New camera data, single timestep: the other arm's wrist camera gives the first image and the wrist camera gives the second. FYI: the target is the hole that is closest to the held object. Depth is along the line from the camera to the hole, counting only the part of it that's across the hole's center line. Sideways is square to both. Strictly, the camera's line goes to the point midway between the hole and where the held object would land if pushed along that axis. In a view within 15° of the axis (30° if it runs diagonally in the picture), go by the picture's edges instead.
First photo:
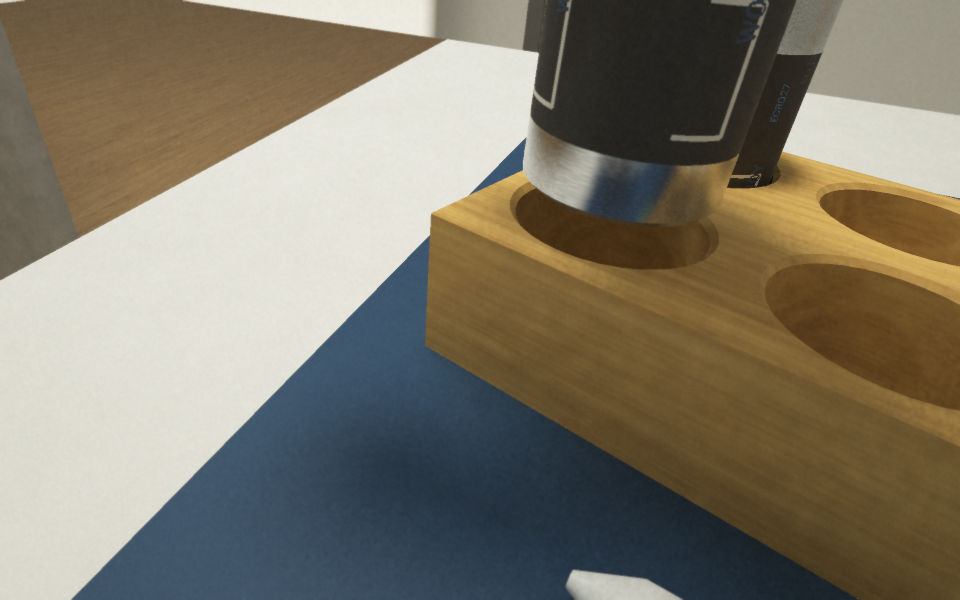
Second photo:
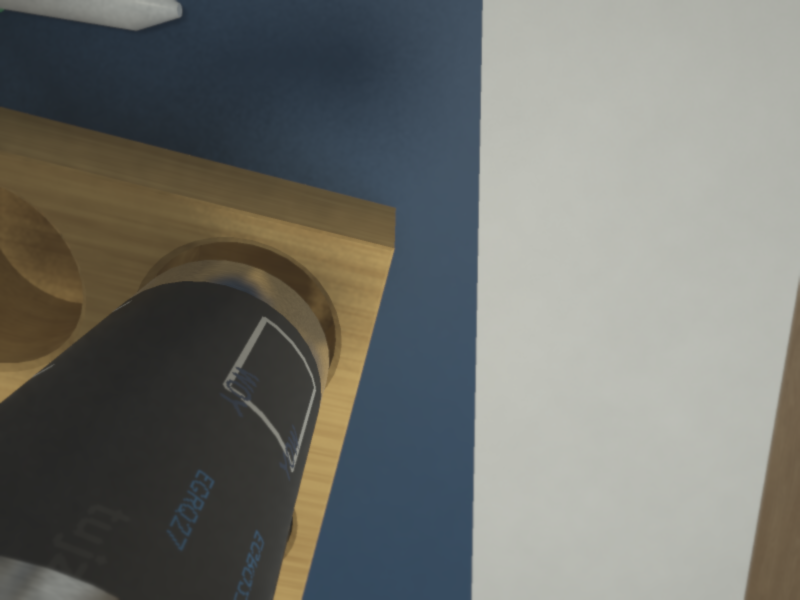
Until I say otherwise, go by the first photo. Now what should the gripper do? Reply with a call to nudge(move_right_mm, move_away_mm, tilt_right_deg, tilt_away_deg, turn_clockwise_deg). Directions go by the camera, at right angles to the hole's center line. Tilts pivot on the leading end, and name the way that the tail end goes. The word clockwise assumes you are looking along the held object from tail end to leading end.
nudge(0.5, 0.0, 0, 0, 0)
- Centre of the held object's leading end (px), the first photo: (618, 184)
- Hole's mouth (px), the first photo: (612, 214)
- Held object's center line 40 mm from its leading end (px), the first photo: (655, 37)
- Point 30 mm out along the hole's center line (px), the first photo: (636, 116)
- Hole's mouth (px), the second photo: (238, 336)
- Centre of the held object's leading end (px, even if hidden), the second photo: (229, 352)
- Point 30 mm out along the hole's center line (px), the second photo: (204, 391)
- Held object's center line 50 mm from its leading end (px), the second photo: (152, 475)
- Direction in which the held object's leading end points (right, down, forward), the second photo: [0.01, -0.39, 0.92]
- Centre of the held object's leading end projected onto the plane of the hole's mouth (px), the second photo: (239, 336)
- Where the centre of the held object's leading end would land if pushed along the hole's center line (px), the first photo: (610, 214)
